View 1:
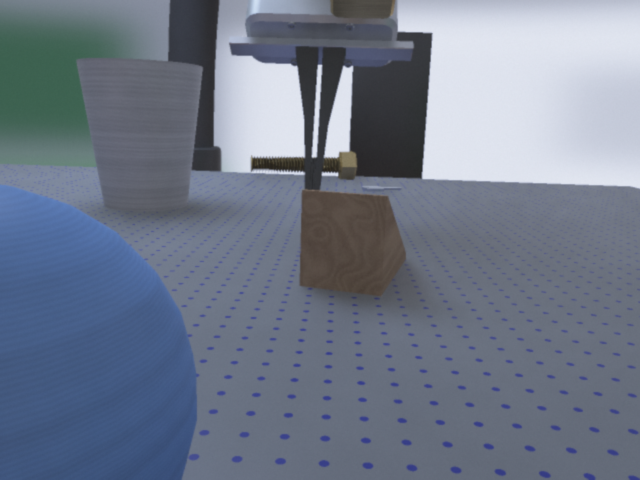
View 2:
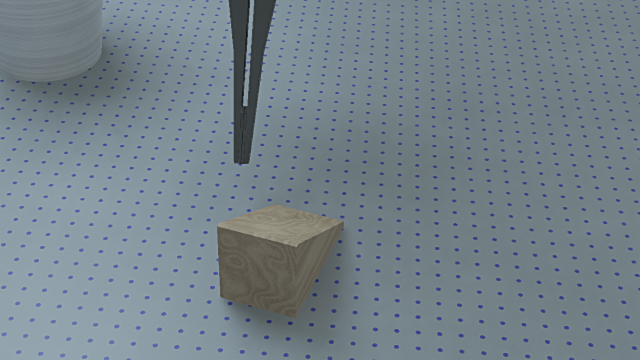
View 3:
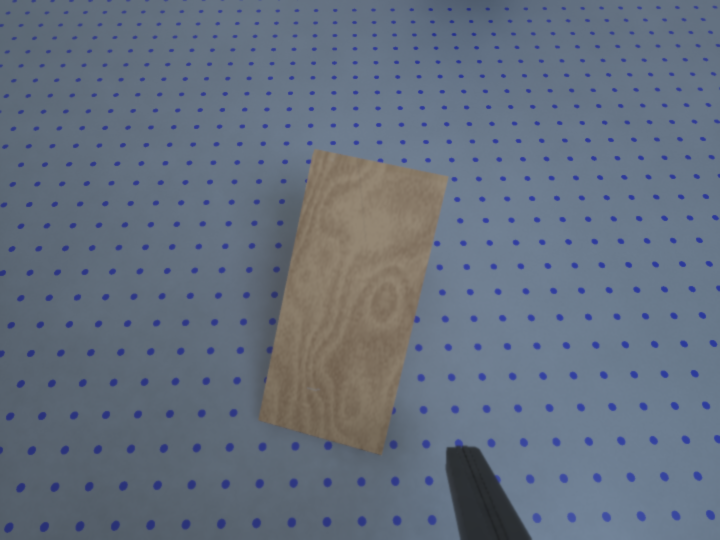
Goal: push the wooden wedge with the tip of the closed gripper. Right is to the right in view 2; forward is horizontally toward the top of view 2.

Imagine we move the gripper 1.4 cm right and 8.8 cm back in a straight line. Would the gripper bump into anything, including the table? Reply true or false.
true
